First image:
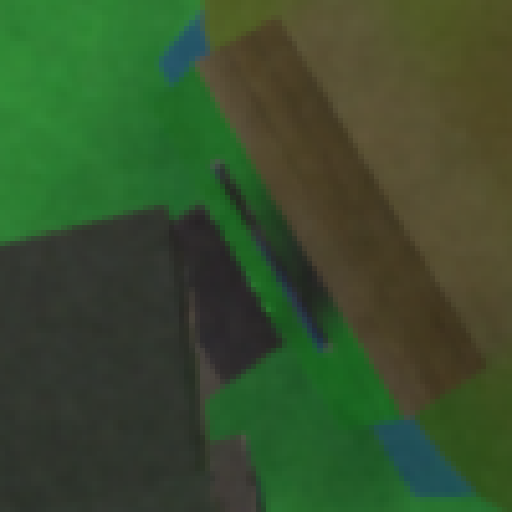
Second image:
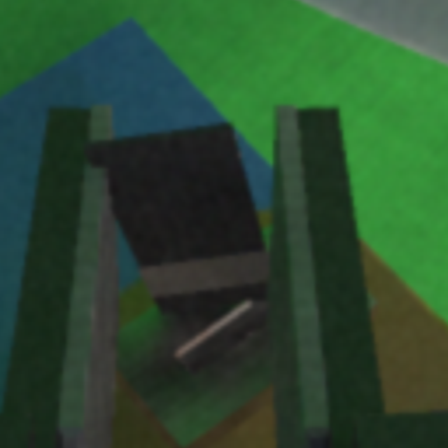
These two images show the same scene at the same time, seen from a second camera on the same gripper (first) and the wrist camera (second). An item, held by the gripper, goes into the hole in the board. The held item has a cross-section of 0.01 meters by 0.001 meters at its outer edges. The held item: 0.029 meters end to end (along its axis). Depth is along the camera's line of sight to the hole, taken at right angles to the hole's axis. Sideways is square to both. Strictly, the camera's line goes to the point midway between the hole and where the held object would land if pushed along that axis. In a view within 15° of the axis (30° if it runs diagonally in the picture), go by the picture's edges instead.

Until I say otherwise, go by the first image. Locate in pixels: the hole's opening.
[271, 256]
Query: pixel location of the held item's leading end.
[243, 274]
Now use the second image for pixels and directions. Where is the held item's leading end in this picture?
[219, 301]
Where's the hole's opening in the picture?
[238, 325]
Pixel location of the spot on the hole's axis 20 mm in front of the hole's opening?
[239, 226]
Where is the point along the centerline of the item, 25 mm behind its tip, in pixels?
[168, 165]
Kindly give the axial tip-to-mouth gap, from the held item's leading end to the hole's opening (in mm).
1 mm
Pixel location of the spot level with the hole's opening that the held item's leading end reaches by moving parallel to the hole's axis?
[219, 306]
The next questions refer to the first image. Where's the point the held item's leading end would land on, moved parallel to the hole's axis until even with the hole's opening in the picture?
[261, 263]
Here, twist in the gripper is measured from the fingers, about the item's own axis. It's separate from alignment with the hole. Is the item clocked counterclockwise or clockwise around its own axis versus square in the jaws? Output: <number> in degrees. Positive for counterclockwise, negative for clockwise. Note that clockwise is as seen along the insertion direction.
5
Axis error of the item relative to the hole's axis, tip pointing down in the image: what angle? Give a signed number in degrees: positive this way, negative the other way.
-6
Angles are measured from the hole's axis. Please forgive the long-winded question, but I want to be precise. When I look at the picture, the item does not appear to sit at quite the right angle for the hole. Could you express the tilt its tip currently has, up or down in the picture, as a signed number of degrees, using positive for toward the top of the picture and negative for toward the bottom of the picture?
+6°
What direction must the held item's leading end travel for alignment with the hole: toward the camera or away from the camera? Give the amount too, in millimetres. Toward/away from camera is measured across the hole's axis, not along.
Toward, 2 mm
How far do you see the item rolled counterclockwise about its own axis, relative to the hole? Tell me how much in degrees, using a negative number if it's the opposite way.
-33
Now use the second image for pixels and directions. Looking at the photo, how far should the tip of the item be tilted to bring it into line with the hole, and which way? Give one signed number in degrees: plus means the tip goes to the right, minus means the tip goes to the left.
-7°
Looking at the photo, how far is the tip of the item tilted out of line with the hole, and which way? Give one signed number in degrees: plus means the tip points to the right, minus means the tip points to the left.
7°
